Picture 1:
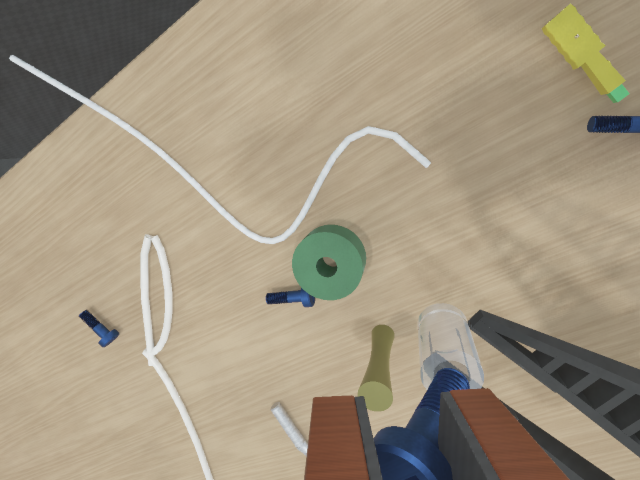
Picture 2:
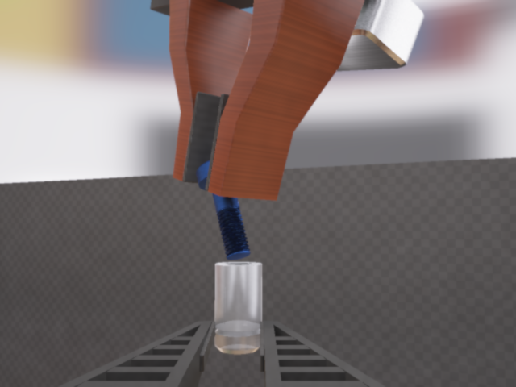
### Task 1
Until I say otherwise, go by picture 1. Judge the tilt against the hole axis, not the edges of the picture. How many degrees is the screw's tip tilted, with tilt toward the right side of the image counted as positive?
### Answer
21.5°

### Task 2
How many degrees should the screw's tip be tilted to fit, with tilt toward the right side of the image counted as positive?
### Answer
-21.5°
